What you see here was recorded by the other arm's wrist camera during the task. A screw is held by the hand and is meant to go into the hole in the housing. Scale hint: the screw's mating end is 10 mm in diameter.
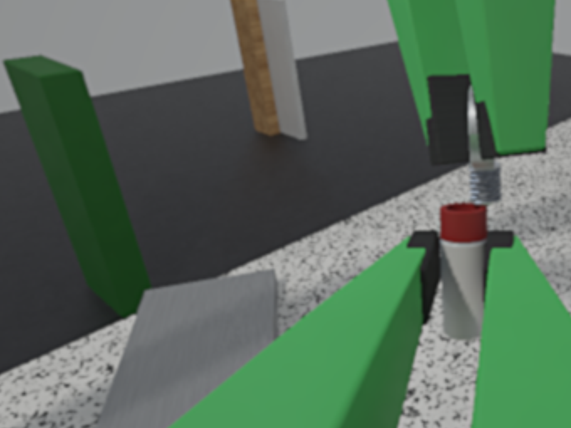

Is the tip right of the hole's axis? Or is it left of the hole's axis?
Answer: Right

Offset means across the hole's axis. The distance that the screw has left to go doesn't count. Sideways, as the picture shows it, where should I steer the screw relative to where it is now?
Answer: Further left

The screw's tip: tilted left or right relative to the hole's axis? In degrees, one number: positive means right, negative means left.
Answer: +1

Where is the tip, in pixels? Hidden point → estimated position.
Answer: [485, 200]

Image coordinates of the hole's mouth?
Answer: [463, 207]

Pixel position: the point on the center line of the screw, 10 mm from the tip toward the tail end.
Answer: [484, 167]

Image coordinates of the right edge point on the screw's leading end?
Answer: [502, 200]

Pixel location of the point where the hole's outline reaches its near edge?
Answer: [463, 211]

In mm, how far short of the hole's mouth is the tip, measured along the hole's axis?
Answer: 1 mm

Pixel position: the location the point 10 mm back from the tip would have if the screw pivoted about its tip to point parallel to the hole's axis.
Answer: [485, 167]

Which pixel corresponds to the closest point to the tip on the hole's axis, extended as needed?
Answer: [463, 202]

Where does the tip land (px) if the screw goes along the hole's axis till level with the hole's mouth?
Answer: [485, 205]

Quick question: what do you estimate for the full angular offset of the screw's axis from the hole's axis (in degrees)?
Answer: 2
